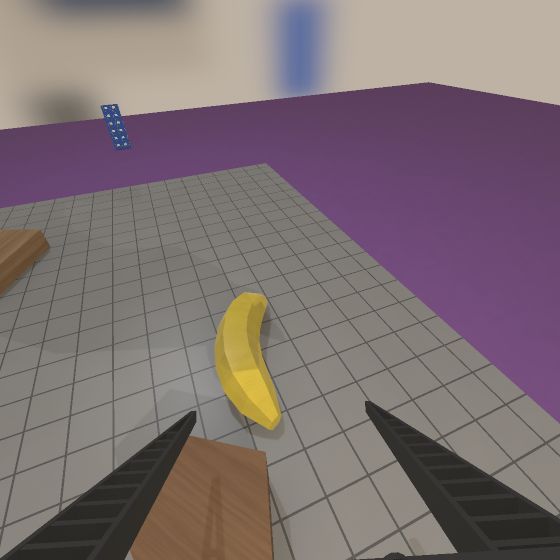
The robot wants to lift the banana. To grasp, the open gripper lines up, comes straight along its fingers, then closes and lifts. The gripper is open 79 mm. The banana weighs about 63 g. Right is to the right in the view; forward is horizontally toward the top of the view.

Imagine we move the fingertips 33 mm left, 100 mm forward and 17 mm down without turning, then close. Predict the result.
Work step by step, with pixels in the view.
Open fingertips: [184, 298] and [289, 293]
Their height above the table: 41 mm
Way in: clear.
Between the pads: nothing. They close 13 mm to the side of it.
Answer: The fingers miss it, and close on air.

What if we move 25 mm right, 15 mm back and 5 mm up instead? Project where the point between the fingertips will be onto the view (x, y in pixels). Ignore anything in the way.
[339, 439]

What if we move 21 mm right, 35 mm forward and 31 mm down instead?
[316, 381]

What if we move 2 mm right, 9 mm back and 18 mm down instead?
[287, 448]
